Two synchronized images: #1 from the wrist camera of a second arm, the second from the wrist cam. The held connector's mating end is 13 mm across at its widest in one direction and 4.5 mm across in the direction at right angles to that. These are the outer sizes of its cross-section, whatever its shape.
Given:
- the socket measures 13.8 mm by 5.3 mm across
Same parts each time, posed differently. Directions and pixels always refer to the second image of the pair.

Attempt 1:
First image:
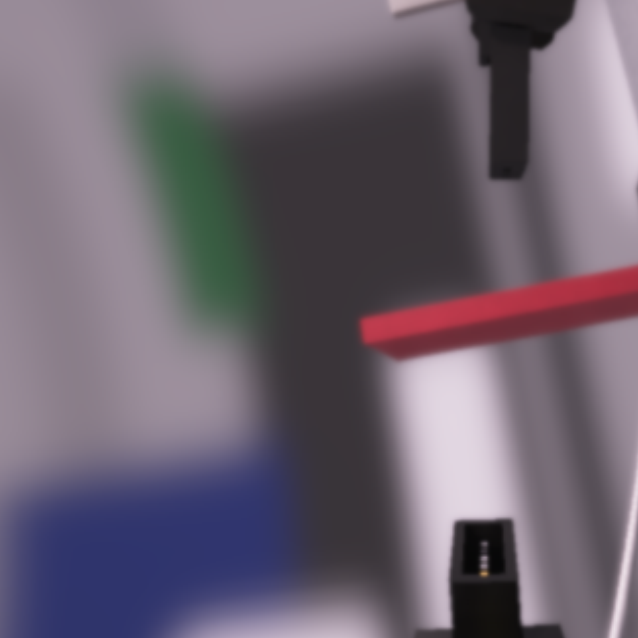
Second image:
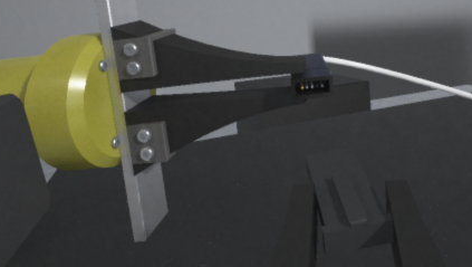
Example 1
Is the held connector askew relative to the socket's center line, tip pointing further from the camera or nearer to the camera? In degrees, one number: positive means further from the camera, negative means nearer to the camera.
-5
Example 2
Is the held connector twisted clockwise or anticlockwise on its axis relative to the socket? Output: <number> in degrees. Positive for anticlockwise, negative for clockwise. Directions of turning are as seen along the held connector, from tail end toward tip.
0
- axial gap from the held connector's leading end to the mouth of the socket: 47.2 mm

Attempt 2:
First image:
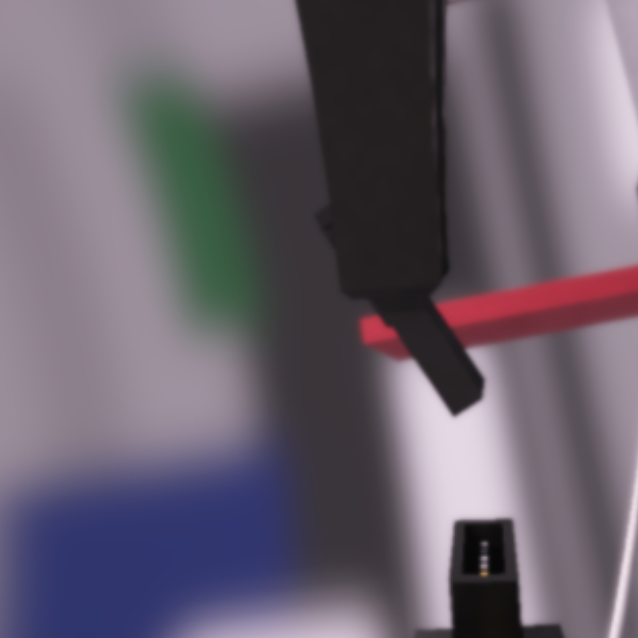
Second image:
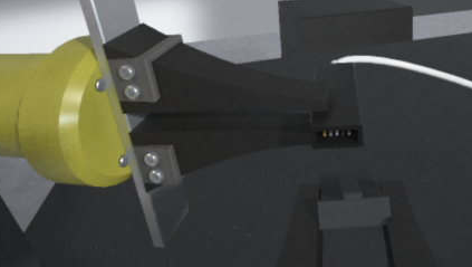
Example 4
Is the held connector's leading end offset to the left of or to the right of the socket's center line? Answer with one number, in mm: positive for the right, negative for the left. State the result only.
1.5
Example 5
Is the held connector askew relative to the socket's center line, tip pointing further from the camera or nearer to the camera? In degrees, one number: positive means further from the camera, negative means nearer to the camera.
31
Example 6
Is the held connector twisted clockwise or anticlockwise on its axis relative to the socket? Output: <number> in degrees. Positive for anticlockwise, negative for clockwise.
0
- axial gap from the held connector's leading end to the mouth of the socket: 19.0 mm

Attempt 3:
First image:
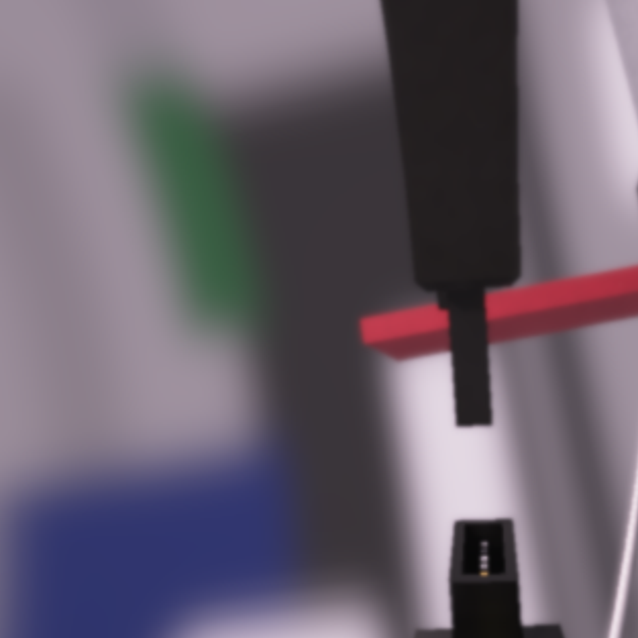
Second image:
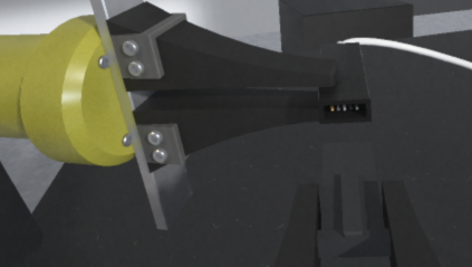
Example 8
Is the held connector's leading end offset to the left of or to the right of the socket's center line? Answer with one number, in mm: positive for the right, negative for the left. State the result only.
0.0
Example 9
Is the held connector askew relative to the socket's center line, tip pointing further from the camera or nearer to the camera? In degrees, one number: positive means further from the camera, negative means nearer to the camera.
0
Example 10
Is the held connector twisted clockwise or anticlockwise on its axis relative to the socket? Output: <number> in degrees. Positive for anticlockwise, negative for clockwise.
0
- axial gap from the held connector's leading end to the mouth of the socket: 17.6 mm

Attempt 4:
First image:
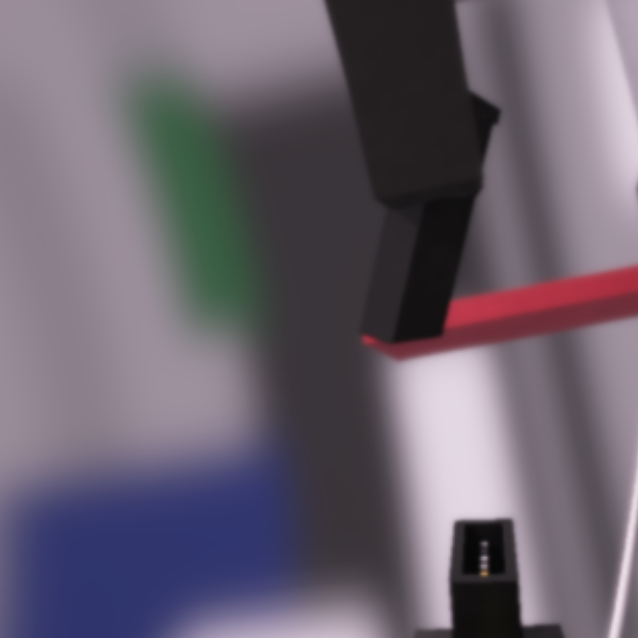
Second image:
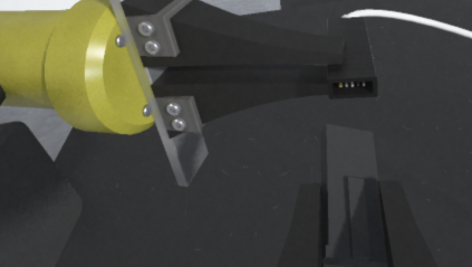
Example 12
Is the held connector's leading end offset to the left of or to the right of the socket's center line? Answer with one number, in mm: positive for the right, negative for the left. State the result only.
-2.9
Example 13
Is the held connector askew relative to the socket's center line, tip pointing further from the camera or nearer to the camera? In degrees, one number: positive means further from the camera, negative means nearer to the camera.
-17
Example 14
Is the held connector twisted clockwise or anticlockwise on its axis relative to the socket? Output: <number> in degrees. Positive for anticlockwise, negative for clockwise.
-23
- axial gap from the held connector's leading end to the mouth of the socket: 28.3 mm

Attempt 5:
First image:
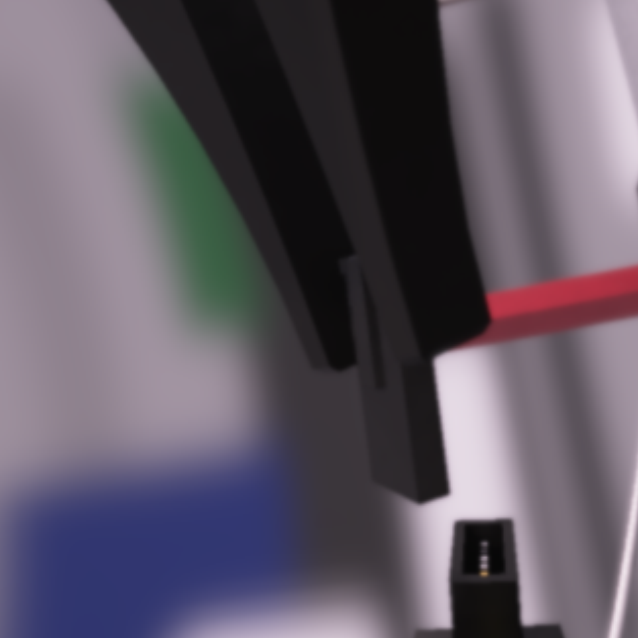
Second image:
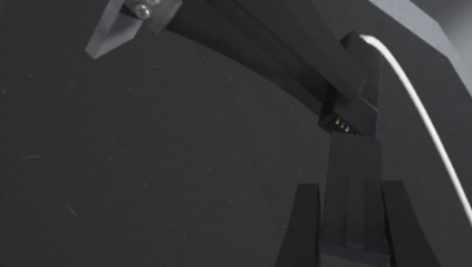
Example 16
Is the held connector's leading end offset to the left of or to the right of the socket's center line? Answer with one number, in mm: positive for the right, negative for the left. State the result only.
2.8
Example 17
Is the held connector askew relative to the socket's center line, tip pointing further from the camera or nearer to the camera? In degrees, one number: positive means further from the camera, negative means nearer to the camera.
1
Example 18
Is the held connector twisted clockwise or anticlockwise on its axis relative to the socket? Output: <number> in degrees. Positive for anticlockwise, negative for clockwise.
34
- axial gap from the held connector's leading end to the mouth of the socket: 9.0 mm

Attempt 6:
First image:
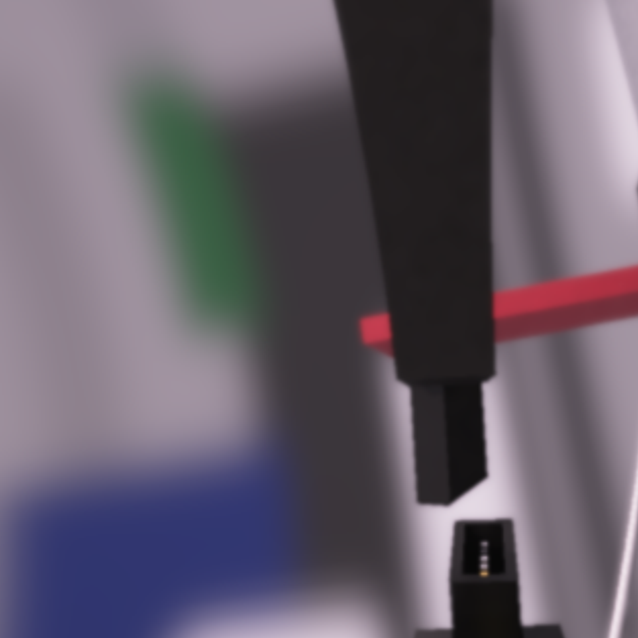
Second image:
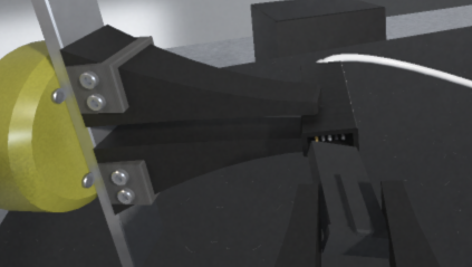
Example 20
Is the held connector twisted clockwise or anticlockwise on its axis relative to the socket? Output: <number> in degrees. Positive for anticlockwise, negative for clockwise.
-21
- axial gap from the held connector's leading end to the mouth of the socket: 7.4 mm
